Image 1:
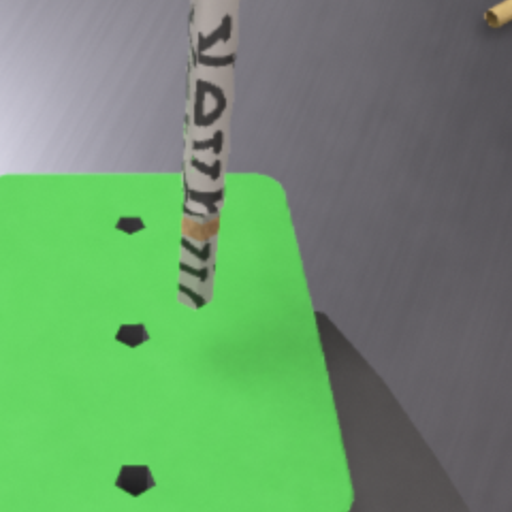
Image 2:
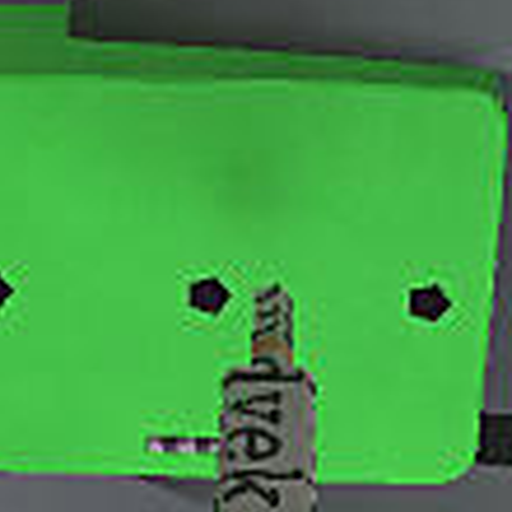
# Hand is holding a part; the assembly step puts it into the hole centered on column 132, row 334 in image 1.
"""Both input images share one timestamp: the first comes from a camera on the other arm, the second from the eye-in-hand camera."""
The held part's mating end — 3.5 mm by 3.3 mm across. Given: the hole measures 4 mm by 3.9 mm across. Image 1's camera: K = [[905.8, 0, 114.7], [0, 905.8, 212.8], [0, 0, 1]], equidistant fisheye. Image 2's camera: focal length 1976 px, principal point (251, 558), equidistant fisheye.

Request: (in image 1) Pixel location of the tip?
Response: (194, 298)
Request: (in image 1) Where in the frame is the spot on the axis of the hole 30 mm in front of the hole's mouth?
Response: (136, 97)
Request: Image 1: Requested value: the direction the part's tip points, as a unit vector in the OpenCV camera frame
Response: [0.00, 0.79, 0.61]
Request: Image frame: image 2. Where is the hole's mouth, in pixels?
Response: (208, 295)
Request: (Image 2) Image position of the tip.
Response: (271, 300)
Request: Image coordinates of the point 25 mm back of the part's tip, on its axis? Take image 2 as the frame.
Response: (266, 471)
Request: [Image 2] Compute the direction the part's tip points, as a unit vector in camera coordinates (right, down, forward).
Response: [0.03, -0.60, 0.80]
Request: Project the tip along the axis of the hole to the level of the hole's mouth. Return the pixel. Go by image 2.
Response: (274, 239)
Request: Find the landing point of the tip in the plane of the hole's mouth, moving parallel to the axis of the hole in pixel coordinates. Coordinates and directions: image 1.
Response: (188, 372)
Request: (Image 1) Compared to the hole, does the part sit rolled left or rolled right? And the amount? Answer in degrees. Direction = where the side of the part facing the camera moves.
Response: 0°
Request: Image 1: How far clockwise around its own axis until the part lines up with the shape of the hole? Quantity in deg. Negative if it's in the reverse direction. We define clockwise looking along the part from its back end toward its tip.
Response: 0
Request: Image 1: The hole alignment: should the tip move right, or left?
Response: left
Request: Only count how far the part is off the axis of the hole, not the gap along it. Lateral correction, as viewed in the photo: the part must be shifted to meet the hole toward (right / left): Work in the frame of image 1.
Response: Left
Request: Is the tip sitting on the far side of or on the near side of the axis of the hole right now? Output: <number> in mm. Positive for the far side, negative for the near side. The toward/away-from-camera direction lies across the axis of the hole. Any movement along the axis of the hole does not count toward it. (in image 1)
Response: -5.2
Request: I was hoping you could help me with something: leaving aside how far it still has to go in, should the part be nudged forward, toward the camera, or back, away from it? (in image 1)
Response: back
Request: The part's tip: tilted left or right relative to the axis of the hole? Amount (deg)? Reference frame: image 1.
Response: 0°
